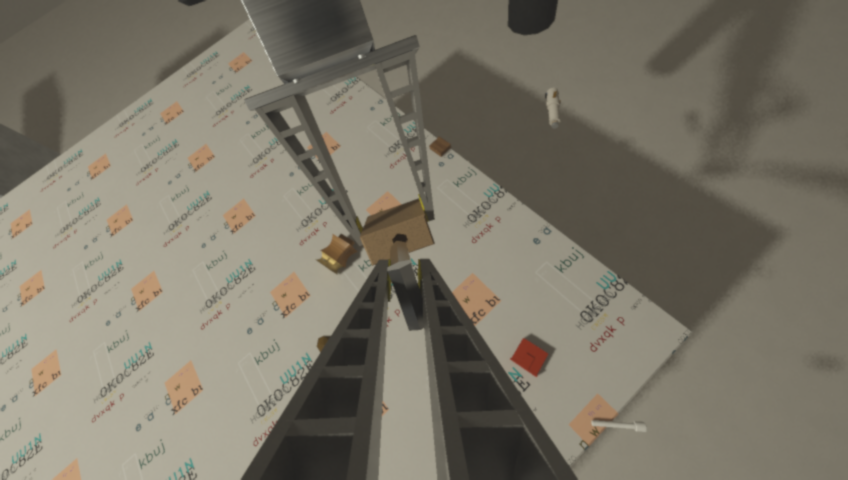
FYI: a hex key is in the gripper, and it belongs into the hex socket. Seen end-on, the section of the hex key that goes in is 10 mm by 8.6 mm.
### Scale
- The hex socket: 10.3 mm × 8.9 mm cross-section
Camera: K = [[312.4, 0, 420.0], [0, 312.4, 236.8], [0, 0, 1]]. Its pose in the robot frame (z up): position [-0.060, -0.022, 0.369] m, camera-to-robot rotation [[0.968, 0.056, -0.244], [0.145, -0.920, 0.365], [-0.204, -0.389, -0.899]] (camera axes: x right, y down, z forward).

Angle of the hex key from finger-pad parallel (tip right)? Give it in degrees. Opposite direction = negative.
-2

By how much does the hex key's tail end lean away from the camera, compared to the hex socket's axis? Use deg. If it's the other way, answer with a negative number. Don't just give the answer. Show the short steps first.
If it were straight, the hex key would be seen about 20° from end-on
It's seen about 11° from end-on
Its tail end leans 20 - 11 = 9° closer to the camera, so its tip points farther from the camera
Answer: -9

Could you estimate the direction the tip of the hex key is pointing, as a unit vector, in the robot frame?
[-0.34, 0.49, -0.81]

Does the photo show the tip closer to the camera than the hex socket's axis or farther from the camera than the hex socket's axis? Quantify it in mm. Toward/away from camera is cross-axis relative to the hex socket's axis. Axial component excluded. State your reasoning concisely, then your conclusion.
Tip at [399, 249], hex socket at [400, 240]
Gap along the axis ≈ 18.9 mm
Pushed straight in, it lands at [399, 238]
Its miss has a component of 2.7 px closer to the camera
Scale that way ≈ 1.6 px/mm
Offset = 2.7 / 1.6 = 1.7 mm
Answer: closer, 1.7 mm

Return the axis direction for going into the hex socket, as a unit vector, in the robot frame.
[-0.32, 0.62, -0.72]

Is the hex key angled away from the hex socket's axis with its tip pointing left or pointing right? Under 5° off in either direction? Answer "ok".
ok

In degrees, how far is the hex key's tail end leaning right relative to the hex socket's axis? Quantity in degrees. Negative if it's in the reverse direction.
+1

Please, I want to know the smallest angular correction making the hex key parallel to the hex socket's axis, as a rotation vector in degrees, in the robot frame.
[8, 1, -3]

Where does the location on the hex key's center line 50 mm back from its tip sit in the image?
[402, 274]

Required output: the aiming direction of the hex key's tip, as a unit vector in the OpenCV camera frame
[-0.09, -0.15, 0.98]

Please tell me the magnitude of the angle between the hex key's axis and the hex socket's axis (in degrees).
9°
